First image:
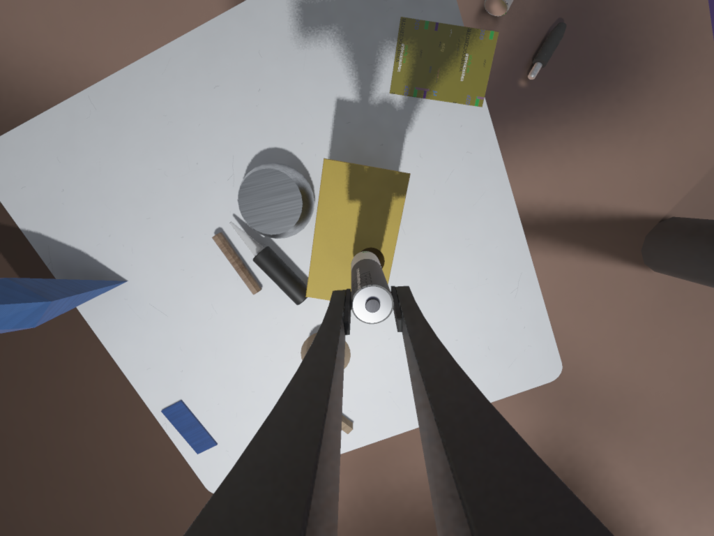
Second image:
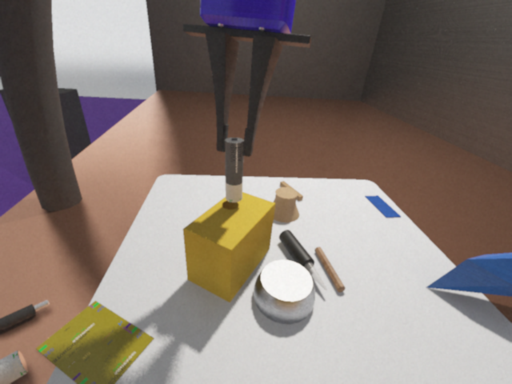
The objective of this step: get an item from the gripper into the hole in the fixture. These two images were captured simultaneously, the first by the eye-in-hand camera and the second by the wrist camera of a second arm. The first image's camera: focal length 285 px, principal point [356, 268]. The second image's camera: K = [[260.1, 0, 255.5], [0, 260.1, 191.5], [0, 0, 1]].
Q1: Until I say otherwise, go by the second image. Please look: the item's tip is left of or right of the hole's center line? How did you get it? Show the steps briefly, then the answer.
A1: Tip at [233, 198], hole at [230, 204]
Gap along the axis ≈ 9.2 mm
Pushed straight in, it lands at [233, 205]
Its miss has a component of 3.3 px right
Scale that way ≈ 0.91 px/mm
Offset = 3.3 / 0.91 = 3.6 mm
So: Right

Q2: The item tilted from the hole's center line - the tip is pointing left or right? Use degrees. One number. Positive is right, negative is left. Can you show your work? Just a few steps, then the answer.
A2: Tip at [233, 198]
50 mm back along its center line: [234, 154]
If it were straight, that would be at [235, 155]
The difference has a component of 1.0 px left
At about 1.01 px/mm, that's 1.0 / 1.01 = 1.0 mm
Its tail end leans asin(1.0 / 50) = 1° that way, so its tip points right
So: 1

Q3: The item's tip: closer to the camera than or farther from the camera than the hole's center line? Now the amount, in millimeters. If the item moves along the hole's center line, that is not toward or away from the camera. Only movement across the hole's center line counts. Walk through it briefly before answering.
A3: The second image: tip at [233, 198], hole at [230, 204]
The first image: tip at [365, 265], hole at [370, 261]
Let g be the gap along the axis, d the offset away from the second image's camera, and s the offset to the right in the second image
s ≈ 3.7 mm
In the second image it looks 7.1 mm out along the axis: 0.84 g + 0.55 d = 7.1
In the first image it looks 1.9 mm out along the axis: 0.23 g + 0.95 d + 0.22 s = 1.9
Solving: g = 9.2 mm, d = -1.1 mm
So: Closer, 1.1 mm

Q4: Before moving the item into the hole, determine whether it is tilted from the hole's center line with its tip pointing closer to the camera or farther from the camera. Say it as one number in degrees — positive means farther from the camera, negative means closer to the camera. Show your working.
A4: If it were straight, the item would be seen about 58° from end-on
It's seen about 60° from end-on
Its tail end leans 60 - 58 = 2° farther from the camera, so its tip points closer to the camera
So: -2
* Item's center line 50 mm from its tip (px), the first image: [370, 292]
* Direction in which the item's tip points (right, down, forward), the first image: [-0.02, -0.27, 0.96]
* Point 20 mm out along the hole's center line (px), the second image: [230, 189]
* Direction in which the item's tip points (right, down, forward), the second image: [-0.05, 0.88, 0.48]
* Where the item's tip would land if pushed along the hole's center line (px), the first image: [365, 261]
